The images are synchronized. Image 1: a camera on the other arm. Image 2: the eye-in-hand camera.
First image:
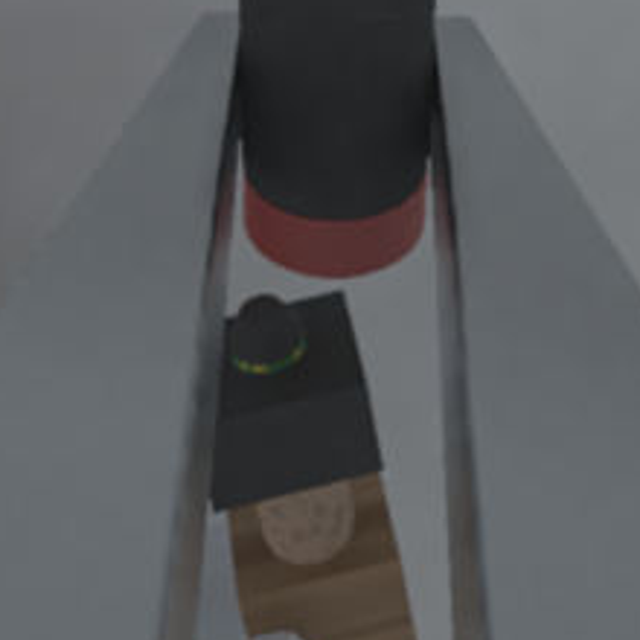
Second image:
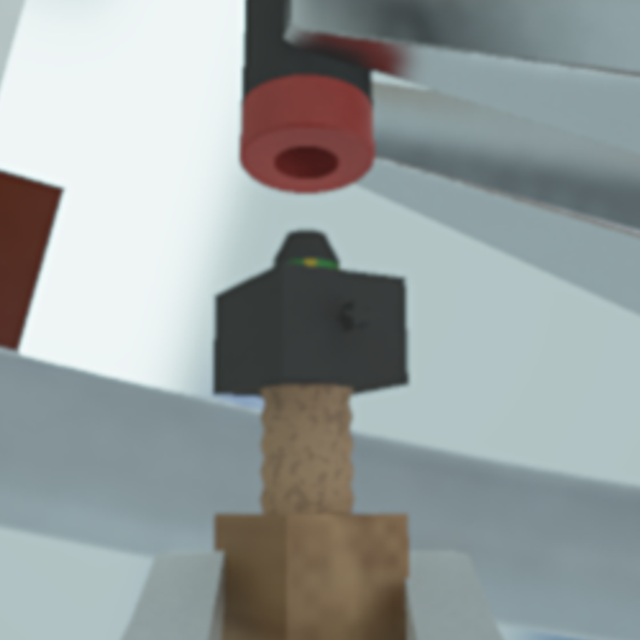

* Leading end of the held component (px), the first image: [260, 308]

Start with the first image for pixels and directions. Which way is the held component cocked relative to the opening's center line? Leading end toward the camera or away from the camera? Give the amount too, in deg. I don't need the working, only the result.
Away, 4 degrees

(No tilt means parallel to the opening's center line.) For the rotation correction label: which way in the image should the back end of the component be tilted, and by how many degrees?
Left, 10°

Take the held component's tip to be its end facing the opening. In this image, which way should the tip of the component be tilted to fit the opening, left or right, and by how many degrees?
Right, 10 degrees
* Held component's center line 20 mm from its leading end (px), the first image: [299, 480]
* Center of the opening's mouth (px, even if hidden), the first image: [334, 218]
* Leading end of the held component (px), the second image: [306, 234]
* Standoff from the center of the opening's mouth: 12 mm
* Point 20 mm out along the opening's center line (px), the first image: [332, 395]

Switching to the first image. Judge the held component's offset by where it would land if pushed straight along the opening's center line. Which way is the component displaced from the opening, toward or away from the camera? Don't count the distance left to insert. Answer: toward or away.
away

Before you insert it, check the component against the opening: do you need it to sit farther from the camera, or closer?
Closer
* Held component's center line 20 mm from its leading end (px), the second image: [306, 444]
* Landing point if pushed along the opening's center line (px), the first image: [258, 200]
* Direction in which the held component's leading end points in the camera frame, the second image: [-0.01, -0.97, 0.24]
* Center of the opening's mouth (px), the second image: [306, 163]
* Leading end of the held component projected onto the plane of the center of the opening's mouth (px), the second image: [306, 129]

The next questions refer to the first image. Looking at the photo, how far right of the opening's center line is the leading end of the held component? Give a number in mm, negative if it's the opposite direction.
-6

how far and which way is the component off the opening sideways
6 mm left

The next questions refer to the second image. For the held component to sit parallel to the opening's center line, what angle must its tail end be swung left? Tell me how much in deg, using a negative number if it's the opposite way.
0

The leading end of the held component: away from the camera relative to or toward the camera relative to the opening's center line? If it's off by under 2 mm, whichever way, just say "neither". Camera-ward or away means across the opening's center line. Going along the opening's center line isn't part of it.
Toward
